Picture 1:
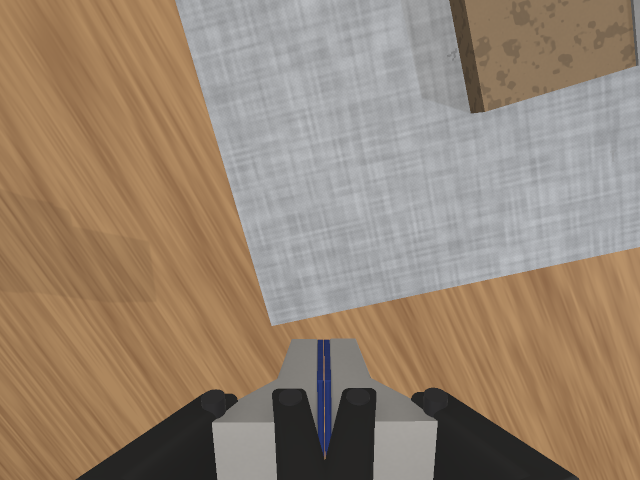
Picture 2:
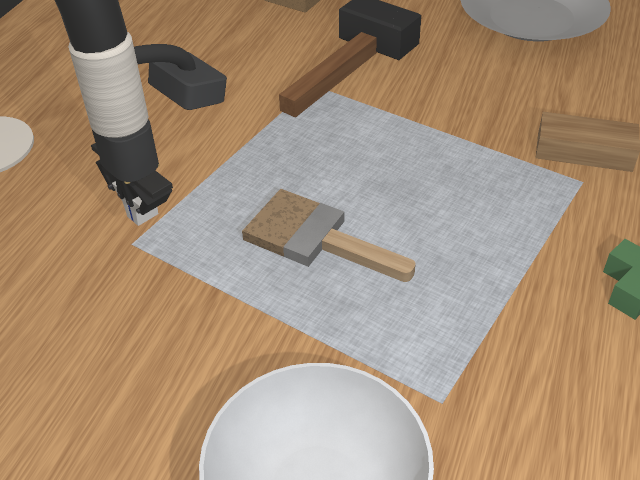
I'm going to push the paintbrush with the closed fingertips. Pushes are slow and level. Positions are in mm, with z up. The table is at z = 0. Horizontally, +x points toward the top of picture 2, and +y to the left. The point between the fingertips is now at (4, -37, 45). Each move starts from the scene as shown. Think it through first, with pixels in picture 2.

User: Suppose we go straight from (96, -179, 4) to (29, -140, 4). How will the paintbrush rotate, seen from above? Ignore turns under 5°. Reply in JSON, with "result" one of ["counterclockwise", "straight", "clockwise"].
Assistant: Center of mass: (316, 234)
Path: (305, 179) to (263, 226)
Looking along the push, its line passes 50 mm right of the center of mass.
Pushing on the right turns it counterclockwise.
Answer: {"result": "counterclockwise"}

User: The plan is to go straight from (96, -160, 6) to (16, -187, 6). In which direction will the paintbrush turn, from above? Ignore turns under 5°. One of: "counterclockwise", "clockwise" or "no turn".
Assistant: Center of mass: (316, 234)
Path: (287, 178) to (312, 234)
Looking along the push, its line passes 3 mm right of the center of mass.
The fingertip meets that side 48° from head-on, so it slides along it, and the force ends up right of the center of mass.
That turns it counterclockwise.
Answer: counterclockwise

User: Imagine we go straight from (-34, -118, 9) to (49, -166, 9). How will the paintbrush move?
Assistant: Center of mass: (316, 234)
Path: (234, 272) to (291, 207)
Looking along the push, its line passes 38 mm left of the center of mass.
Pushing on the left turns it clockwise.
Answer: It slides, and turns clockwise by about 35° (seen from above).
